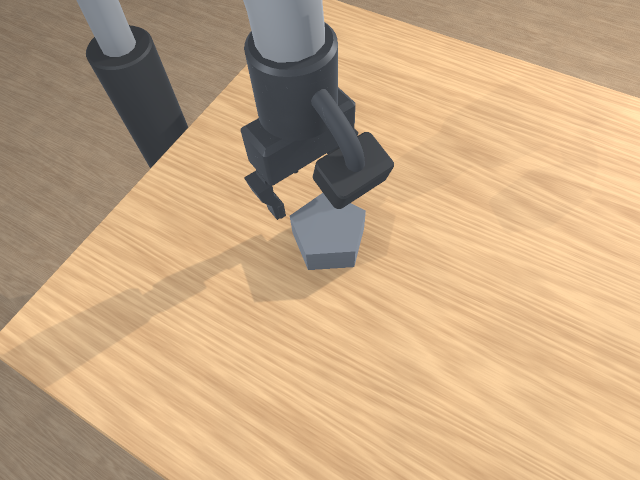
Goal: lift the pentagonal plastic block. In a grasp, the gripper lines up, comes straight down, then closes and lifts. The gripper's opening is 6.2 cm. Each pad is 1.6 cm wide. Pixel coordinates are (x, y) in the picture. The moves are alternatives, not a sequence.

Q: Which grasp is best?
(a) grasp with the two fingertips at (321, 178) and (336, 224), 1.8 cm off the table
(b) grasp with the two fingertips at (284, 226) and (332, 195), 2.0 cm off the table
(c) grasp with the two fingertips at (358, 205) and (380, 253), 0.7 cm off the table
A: (b)

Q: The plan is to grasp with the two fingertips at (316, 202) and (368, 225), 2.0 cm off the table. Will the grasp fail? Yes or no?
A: No

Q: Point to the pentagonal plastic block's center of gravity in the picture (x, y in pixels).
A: (328, 232)
